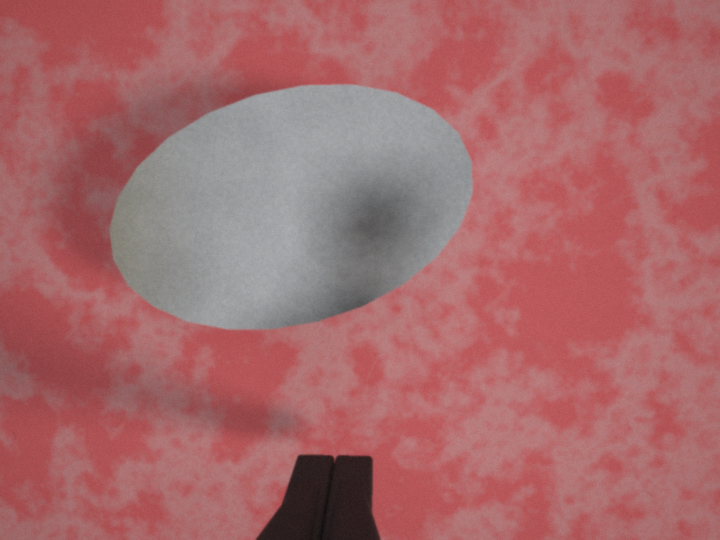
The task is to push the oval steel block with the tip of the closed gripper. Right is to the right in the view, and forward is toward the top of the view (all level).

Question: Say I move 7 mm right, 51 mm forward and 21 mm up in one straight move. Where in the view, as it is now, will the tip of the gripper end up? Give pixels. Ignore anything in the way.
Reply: (361, 269)

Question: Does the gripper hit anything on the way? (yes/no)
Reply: no
